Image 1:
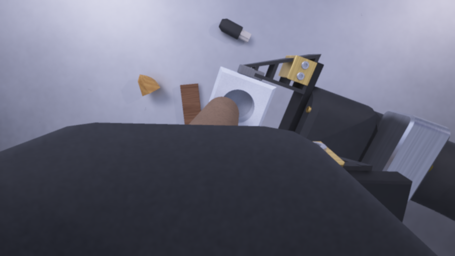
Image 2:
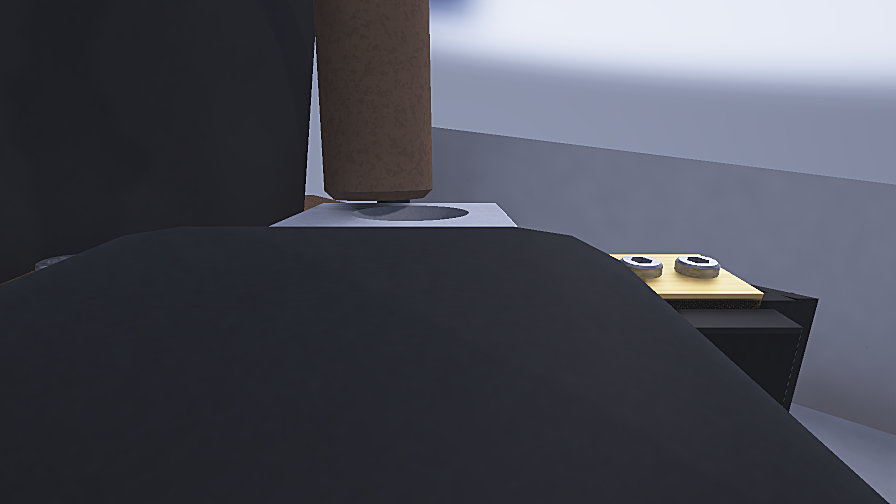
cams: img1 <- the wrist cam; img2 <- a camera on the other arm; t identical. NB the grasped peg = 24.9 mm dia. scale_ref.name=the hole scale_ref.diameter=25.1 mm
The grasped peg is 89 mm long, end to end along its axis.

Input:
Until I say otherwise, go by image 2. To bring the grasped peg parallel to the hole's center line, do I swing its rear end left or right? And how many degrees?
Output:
0°

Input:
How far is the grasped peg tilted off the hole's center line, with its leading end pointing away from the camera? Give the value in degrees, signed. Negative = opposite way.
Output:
-3

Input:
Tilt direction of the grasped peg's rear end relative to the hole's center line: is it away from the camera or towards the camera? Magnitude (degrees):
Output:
away, 3°

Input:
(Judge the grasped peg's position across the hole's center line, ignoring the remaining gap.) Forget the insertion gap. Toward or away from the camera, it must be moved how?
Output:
Toward the camera

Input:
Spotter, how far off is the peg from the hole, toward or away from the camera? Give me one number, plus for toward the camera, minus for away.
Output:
-10.0 mm

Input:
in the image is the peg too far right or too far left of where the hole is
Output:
too far left
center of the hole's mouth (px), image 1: (237, 106)
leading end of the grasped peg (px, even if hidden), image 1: (222, 113)
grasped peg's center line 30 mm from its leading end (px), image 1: (217, 123)
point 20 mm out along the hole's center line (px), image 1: (238, 112)
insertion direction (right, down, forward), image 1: [0.02, -0.26, 0.96]
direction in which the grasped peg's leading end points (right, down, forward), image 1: [0.07, -0.26, 0.96]
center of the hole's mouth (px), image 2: (410, 212)
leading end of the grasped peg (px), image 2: (379, 198)
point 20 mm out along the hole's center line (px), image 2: (409, 115)
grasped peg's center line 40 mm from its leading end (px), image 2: (372, 14)
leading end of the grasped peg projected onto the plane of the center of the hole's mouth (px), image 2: (379, 207)
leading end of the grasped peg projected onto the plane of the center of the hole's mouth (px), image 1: (222, 112)

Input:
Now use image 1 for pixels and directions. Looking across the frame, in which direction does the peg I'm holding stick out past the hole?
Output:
To the left.

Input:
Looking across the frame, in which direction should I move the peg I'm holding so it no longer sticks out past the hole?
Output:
To the right.

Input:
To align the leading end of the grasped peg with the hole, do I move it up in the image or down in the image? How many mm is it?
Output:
up, 4.5 mm

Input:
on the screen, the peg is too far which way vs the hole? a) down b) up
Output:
a
